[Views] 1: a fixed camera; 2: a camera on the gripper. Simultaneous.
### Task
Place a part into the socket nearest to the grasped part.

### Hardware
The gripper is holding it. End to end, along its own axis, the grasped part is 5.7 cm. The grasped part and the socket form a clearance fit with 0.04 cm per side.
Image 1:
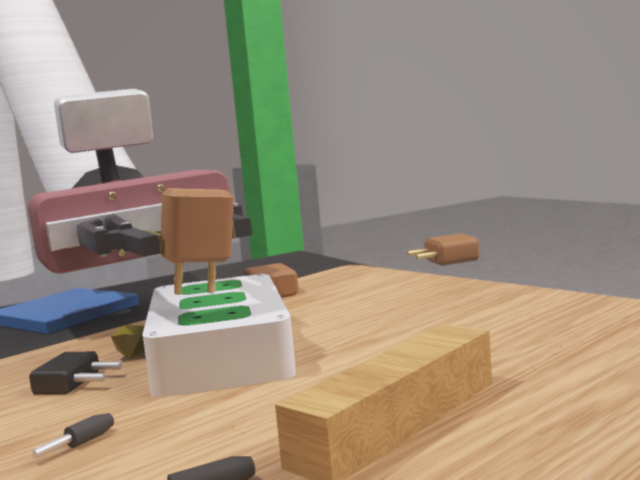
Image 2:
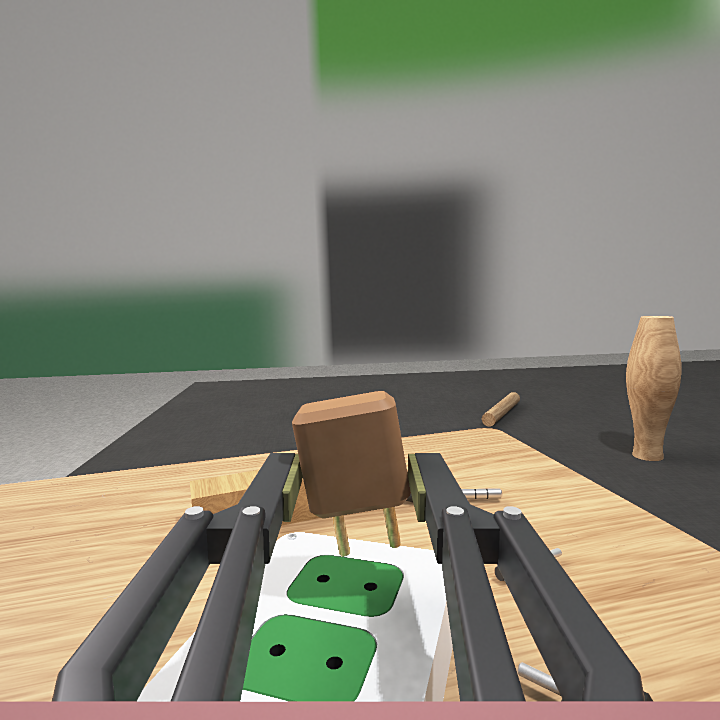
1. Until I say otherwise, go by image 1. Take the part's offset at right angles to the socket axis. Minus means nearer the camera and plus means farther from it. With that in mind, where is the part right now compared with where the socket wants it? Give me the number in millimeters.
-1.3 mm

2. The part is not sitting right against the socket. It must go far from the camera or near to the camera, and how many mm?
Far from the camera, by 1.3 mm.

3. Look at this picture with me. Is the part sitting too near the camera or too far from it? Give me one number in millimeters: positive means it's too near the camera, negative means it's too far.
+1.3 mm

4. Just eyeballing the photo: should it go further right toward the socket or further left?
It should go further right.

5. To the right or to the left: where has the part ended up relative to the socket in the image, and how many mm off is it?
To the left, 9.4 mm

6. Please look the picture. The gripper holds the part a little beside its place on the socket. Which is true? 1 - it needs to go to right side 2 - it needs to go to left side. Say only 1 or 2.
1

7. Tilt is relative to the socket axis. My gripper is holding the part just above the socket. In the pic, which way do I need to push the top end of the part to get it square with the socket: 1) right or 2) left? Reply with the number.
2

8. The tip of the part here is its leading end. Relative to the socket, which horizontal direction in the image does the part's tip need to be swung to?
Right

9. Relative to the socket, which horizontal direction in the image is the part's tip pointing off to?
Left
